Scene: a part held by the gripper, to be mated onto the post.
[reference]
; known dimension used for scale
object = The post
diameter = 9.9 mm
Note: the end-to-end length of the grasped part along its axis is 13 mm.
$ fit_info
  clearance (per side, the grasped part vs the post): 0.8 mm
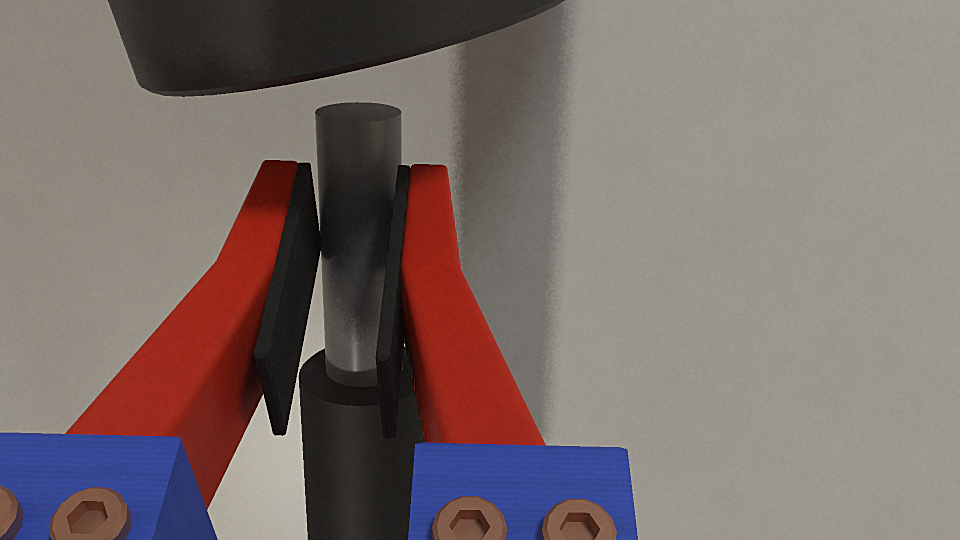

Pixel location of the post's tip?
[358, 111]

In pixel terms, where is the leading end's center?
[364, 29]

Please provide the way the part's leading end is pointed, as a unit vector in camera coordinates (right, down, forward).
[0.21, 0.89, 0.40]

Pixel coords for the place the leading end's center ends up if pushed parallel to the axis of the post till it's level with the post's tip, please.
[365, 103]

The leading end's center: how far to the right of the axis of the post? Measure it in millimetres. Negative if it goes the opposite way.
0.9

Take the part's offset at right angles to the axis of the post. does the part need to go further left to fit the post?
yes

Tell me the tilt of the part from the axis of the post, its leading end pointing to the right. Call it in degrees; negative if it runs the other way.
13

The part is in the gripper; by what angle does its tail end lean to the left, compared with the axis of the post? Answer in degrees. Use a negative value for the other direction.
13

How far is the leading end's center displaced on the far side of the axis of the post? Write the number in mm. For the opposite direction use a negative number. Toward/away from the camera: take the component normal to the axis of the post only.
4.3

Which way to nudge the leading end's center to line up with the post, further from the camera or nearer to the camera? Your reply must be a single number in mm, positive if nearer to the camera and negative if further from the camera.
4.3
